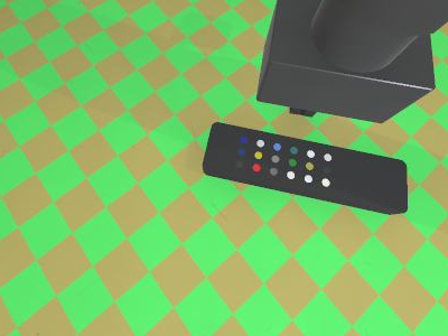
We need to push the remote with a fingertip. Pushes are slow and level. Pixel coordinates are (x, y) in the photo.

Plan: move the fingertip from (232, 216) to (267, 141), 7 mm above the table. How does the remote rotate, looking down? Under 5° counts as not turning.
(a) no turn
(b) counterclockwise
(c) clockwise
c
